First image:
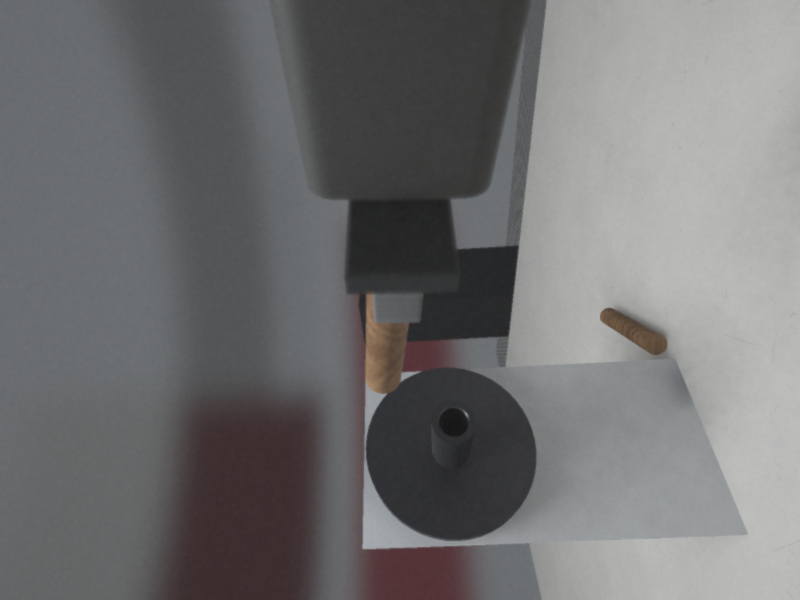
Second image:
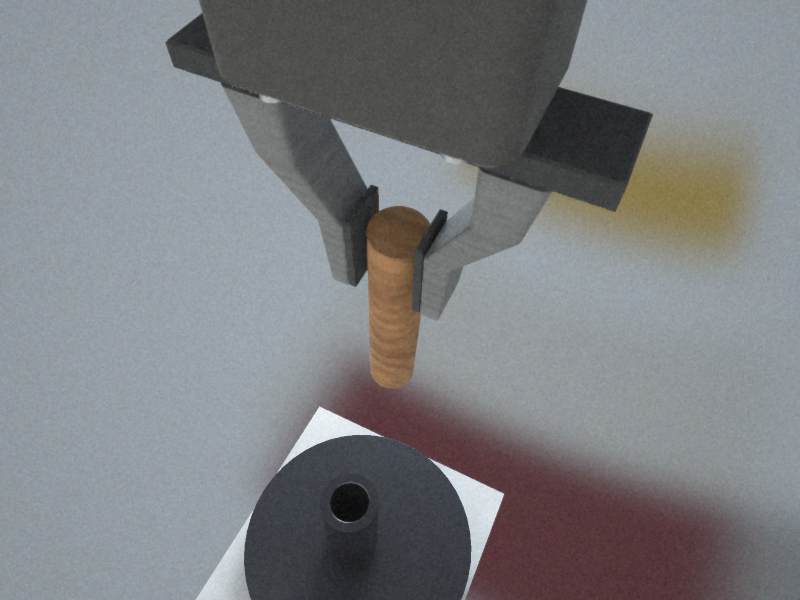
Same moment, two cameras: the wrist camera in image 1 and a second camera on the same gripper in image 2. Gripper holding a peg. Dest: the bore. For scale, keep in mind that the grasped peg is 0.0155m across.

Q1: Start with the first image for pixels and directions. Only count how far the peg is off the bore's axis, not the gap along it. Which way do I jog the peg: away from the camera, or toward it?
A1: toward
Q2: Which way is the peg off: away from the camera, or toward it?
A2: away
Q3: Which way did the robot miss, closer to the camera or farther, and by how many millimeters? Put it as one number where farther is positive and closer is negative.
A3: +1.2 mm
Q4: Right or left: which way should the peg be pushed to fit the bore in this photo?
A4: It should be pushed to the right.
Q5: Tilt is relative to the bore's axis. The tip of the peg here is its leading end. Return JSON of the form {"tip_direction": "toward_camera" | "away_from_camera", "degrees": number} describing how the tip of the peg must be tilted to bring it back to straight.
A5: {"tip_direction": "away_from_camera", "degrees": 3}
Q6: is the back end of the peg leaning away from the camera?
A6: yes
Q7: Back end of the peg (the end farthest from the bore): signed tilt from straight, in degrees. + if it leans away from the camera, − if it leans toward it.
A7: 3°
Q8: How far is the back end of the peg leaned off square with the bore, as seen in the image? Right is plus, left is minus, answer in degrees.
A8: 7°
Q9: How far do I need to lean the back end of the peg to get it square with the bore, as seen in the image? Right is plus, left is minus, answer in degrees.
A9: -7°
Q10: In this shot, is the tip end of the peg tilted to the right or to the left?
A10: It's tilted to the left.
